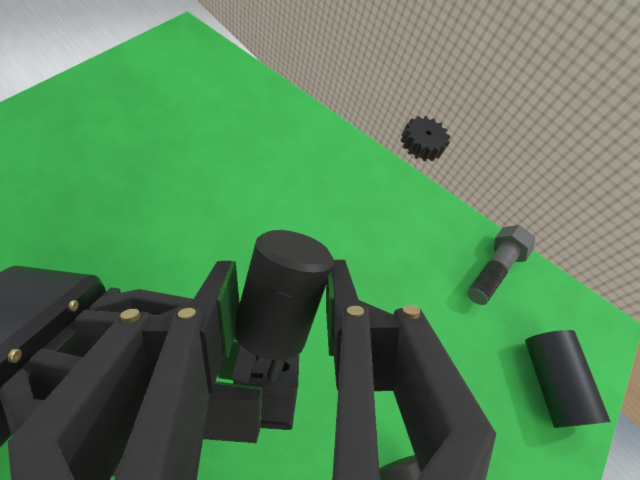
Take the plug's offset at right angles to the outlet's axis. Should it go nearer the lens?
No

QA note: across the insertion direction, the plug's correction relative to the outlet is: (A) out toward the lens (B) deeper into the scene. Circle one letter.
B

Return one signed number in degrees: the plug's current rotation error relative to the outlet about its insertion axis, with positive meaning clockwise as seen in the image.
9.1

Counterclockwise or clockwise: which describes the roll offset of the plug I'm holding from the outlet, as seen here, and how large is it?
Clockwise, 9.1°.

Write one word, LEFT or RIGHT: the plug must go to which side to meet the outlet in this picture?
RIGHT

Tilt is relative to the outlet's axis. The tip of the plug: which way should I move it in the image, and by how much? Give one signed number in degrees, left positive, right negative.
-9.4°

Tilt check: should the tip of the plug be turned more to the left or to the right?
right
